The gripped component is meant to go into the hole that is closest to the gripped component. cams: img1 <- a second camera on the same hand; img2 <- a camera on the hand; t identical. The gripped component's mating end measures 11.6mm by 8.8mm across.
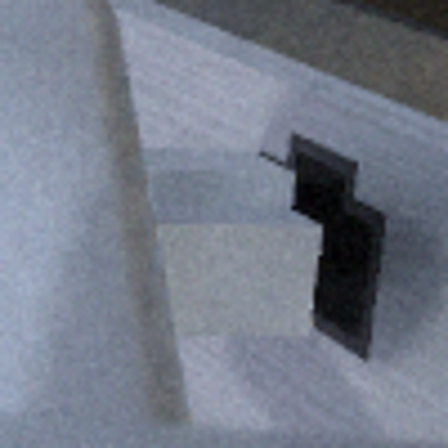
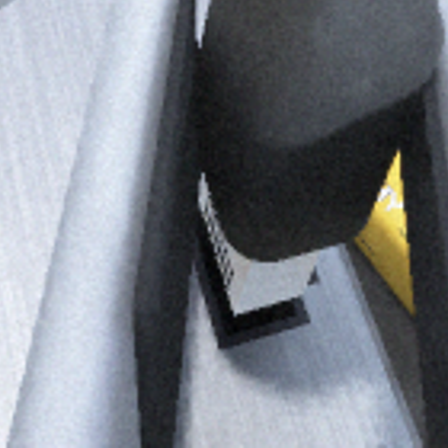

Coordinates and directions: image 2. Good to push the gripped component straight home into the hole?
Yes. It's lined up and straight, so guide it straight in.

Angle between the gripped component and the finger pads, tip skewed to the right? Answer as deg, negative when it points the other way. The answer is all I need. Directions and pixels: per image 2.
-10
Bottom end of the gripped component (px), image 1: [264, 248]
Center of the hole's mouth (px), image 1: [310, 250]
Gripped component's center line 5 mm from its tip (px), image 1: [197, 248]
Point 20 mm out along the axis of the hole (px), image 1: [33, 247]
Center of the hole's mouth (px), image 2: [241, 263]
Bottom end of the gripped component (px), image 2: [248, 245]
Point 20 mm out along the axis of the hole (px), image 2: [277, 150]
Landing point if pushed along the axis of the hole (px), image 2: [242, 263]
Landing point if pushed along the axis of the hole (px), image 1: [310, 249]
